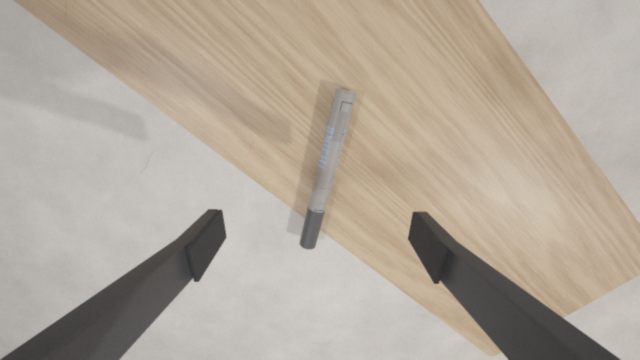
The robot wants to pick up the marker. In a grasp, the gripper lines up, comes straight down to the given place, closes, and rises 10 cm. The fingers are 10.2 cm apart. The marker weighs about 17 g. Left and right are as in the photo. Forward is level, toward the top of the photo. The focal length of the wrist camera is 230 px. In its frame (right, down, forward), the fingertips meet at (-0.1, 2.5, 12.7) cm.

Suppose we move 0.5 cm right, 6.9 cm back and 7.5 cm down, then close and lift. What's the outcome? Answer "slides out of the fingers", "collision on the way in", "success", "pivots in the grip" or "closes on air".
success

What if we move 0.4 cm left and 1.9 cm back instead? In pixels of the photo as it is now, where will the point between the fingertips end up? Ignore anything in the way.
(311, 252)

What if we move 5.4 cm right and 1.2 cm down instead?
(408, 213)

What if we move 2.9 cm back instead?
(317, 265)

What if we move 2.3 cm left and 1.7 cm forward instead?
(274, 197)

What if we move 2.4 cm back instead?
(317, 259)

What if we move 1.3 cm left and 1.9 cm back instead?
(296, 252)

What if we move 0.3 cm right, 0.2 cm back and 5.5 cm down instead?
(321, 188)

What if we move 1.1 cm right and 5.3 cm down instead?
(332, 186)
